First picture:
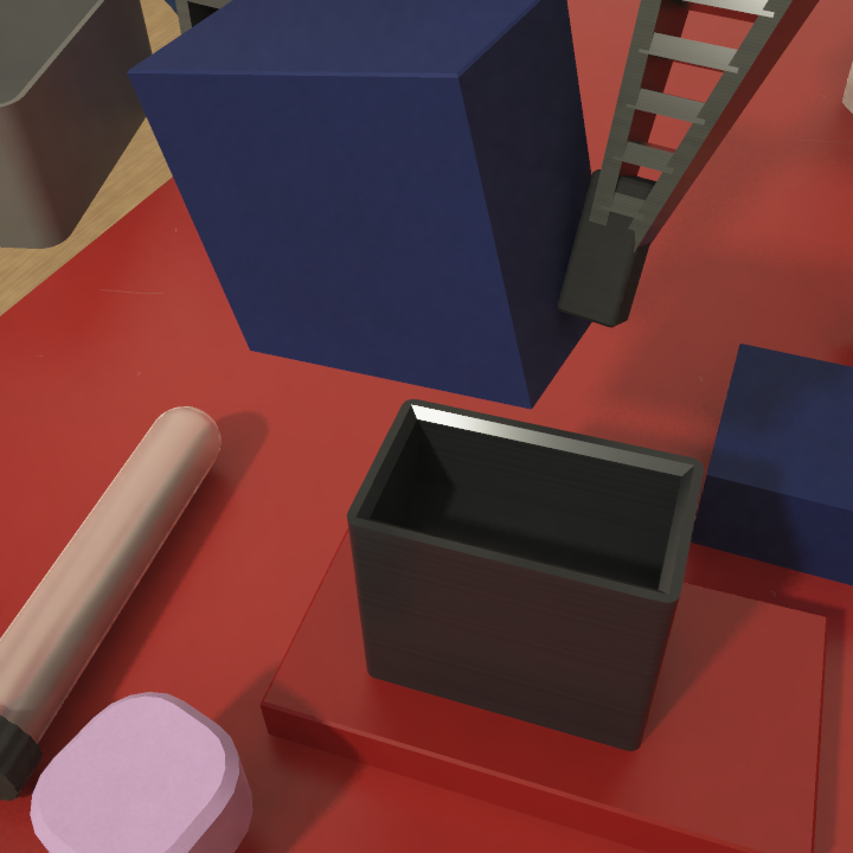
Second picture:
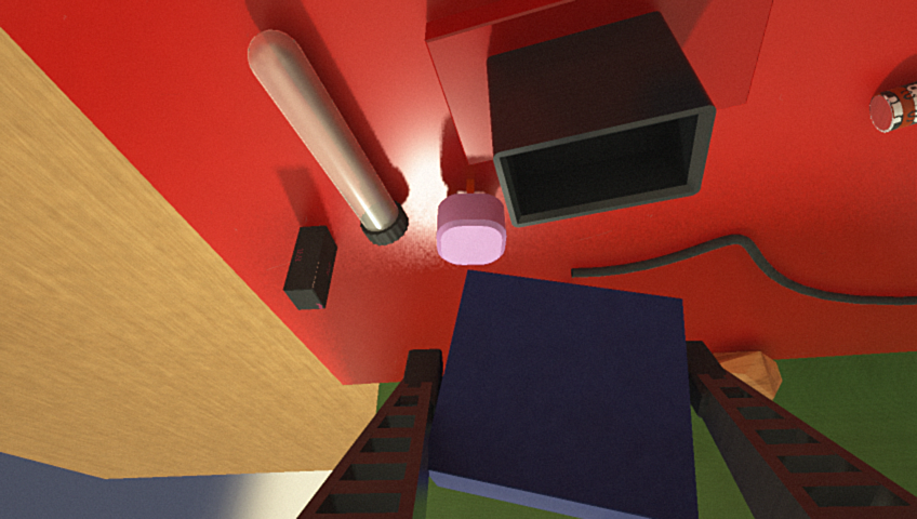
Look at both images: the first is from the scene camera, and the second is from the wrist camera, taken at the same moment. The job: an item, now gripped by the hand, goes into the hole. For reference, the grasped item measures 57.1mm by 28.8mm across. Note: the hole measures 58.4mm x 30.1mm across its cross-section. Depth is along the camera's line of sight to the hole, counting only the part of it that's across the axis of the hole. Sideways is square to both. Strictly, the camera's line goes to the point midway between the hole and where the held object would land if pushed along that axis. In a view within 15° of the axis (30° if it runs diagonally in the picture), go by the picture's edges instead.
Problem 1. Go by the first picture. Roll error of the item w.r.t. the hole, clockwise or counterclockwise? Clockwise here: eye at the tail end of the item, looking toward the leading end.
clockwise
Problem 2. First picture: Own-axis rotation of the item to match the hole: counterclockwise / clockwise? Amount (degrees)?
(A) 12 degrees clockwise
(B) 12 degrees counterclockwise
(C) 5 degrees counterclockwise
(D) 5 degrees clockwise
B
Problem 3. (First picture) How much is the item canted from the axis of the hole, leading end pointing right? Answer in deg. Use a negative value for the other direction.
+12
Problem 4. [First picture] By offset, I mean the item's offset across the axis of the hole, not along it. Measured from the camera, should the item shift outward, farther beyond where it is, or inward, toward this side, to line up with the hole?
Outward
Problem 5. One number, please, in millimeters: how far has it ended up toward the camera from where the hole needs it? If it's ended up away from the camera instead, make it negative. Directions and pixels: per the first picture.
+1.5 mm
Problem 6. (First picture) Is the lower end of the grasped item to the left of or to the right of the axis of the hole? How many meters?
left, 0.0201 m
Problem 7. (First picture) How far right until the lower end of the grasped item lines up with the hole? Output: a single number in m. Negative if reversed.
+0.0201
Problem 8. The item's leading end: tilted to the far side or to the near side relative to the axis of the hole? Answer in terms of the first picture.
near side
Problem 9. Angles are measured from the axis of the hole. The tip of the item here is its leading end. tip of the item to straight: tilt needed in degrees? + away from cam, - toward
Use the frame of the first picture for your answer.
+3°
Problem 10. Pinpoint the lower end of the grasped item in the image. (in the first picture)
[422, 326]
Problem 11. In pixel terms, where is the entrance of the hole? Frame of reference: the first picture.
[528, 490]
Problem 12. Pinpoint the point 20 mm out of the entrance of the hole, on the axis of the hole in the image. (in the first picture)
[532, 421]
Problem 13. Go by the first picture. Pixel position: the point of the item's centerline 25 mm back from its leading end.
[385, 200]
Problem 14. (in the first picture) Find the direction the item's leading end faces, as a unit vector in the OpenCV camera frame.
[0.23, 0.73, 0.64]
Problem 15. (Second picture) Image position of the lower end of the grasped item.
[564, 307]
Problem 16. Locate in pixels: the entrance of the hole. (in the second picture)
[600, 175]
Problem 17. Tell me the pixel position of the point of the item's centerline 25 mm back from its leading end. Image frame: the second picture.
[557, 389]
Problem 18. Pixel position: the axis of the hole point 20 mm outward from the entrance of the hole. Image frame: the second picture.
[613, 219]
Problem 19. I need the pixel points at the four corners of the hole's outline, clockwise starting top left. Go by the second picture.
[506, 160], [700, 118], [688, 188], [521, 220]
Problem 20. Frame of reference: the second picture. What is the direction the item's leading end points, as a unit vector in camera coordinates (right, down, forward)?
[0.20, -0.82, 0.53]
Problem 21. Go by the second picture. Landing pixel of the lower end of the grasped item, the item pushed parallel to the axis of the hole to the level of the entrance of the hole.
[546, 200]
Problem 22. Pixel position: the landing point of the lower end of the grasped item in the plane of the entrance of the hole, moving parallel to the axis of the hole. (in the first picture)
[429, 494]
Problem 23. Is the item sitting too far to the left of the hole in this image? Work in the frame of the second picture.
Yes
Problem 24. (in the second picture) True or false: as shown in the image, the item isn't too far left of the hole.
False
